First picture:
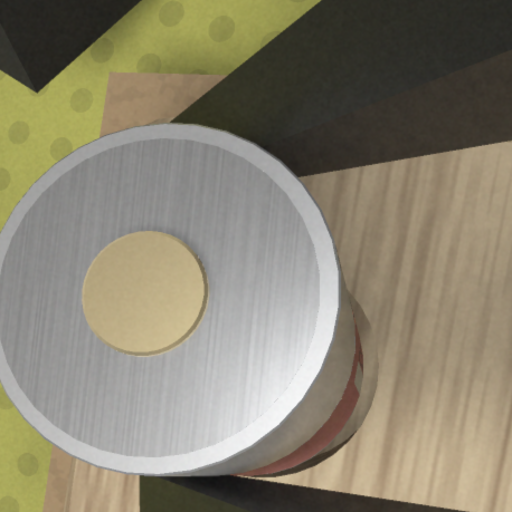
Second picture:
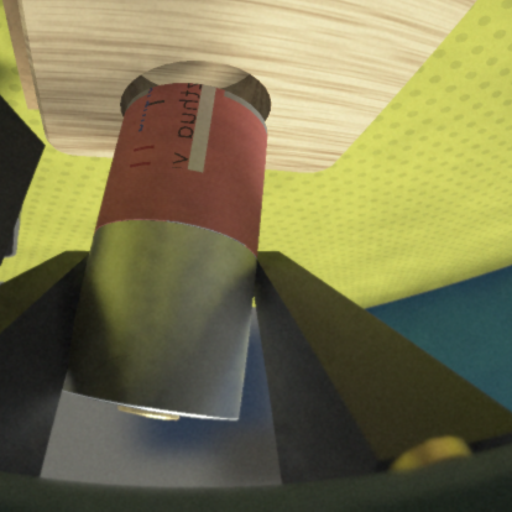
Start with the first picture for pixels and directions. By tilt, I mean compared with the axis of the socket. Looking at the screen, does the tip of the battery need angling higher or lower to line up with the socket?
Higher
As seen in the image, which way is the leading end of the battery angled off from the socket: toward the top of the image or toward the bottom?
bottom
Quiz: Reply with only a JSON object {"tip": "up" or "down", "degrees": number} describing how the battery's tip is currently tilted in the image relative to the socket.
{"tip": "down", "degrees": 8.4}
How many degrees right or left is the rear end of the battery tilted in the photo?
2.0° right.
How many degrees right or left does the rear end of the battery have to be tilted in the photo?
2.0° left.
